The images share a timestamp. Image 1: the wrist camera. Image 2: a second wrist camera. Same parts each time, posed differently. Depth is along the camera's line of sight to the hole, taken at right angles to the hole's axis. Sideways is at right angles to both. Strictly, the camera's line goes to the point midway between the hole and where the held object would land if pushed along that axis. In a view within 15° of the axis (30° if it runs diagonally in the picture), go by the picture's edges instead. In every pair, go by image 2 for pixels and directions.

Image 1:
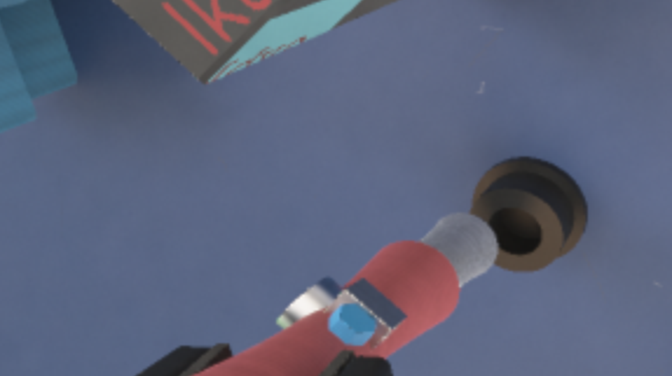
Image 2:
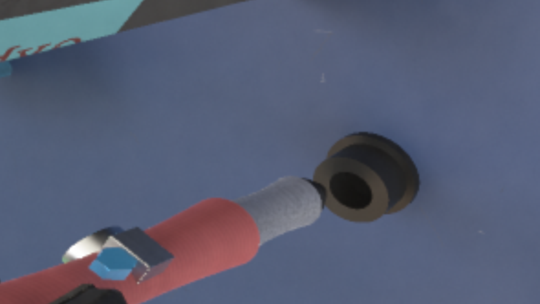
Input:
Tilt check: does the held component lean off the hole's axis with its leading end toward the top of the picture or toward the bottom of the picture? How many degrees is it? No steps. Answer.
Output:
down, 9 deg
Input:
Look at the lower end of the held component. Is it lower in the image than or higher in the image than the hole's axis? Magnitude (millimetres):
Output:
higher, 3.9 mm

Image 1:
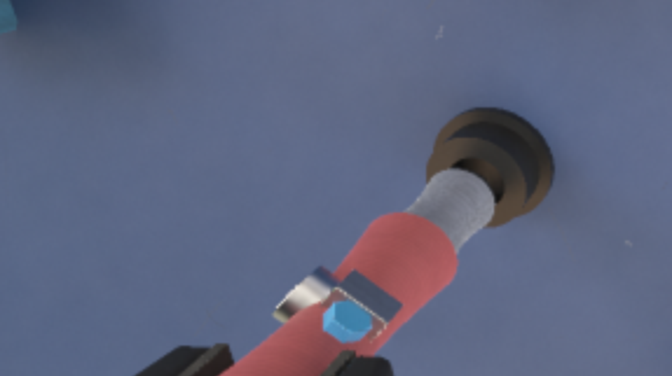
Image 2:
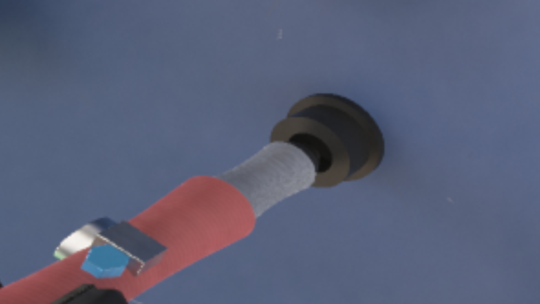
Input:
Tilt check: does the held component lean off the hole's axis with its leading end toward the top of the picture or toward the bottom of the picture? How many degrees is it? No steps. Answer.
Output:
0 deg
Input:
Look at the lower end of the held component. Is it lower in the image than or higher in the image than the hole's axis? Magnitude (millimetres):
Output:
0.0 mm

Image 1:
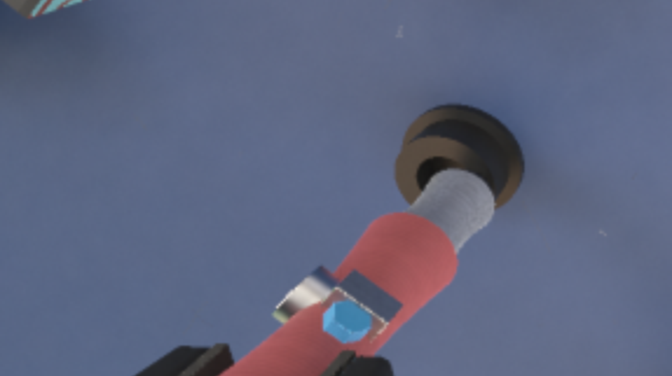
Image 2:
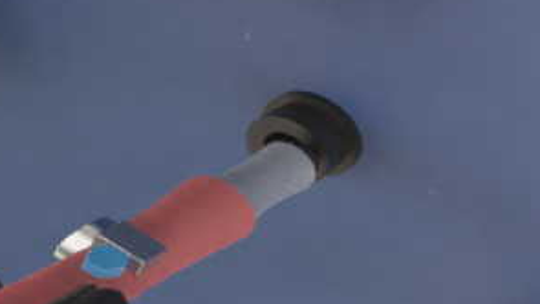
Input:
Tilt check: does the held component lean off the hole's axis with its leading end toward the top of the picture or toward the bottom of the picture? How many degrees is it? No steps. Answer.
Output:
down, 3 deg
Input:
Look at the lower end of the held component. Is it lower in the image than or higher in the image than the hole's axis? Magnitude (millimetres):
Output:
lower, 2.8 mm
